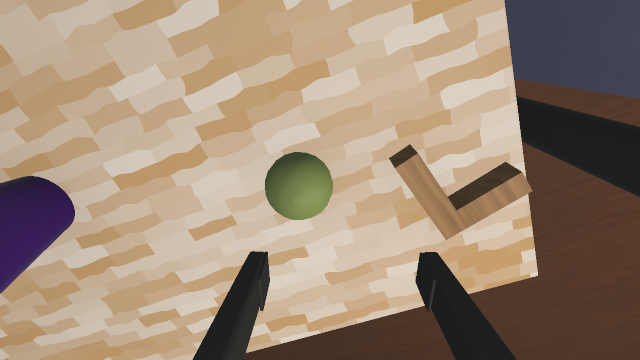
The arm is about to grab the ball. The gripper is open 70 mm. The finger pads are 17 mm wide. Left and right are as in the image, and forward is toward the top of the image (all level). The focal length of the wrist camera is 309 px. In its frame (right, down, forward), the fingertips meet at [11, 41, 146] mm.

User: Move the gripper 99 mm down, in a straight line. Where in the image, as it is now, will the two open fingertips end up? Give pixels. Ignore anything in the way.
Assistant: [289, 182] and [380, 182]

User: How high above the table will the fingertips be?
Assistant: 5 mm

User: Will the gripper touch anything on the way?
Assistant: Yes.

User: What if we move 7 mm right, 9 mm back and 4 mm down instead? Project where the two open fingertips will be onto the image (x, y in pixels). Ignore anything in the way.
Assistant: [285, 275] and [426, 276]

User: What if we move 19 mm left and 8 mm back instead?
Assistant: [230, 279] and [375, 280]

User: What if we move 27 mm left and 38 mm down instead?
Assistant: [233, 224] and [353, 224]

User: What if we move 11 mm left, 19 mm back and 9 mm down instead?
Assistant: [253, 283] and [386, 284]
